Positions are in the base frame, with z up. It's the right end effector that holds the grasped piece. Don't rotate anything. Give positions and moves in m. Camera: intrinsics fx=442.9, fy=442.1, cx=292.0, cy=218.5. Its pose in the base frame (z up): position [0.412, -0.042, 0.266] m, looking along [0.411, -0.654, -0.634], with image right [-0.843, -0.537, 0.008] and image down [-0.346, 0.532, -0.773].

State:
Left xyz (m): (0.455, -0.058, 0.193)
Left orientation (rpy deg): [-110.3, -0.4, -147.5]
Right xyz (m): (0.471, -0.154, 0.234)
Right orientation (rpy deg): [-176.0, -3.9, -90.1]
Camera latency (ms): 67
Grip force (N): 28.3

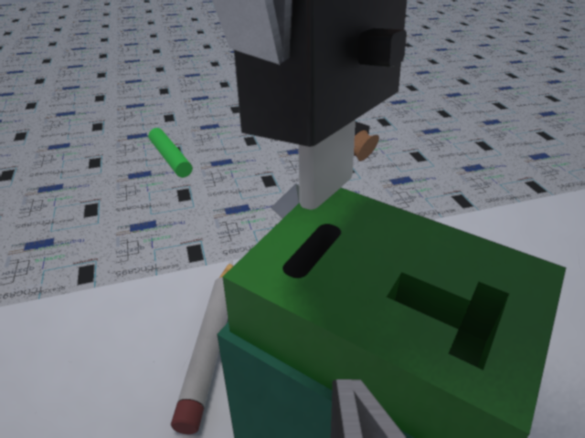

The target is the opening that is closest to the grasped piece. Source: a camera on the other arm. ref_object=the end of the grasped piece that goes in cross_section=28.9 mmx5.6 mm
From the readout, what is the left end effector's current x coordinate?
0.455 m
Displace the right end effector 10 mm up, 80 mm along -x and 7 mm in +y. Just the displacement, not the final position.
(-0.080, 0.007, 0.010)
